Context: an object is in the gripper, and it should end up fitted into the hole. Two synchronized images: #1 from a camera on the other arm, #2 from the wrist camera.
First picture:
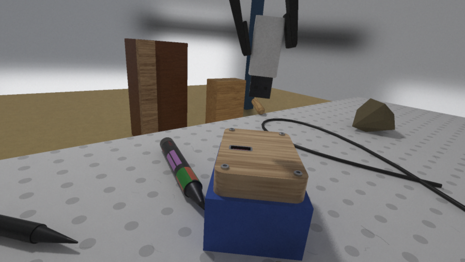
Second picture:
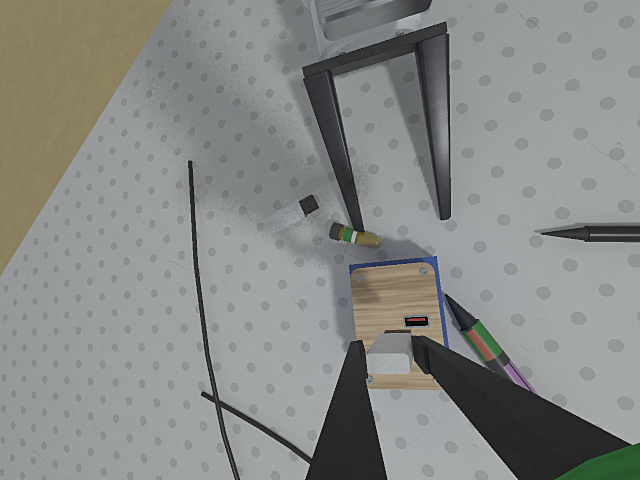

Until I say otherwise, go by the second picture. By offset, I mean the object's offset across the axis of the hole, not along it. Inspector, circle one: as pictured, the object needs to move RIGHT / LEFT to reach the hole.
Right
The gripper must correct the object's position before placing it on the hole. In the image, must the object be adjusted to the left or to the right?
To the right
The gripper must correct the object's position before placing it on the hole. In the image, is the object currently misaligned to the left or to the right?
To the left
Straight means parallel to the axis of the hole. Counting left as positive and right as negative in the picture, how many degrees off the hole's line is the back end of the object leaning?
1.7°
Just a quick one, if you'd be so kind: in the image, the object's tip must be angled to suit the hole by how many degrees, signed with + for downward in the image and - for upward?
+1.5°
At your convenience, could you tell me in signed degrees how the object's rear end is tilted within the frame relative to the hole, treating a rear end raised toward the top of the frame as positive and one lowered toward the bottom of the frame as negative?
-1.5°
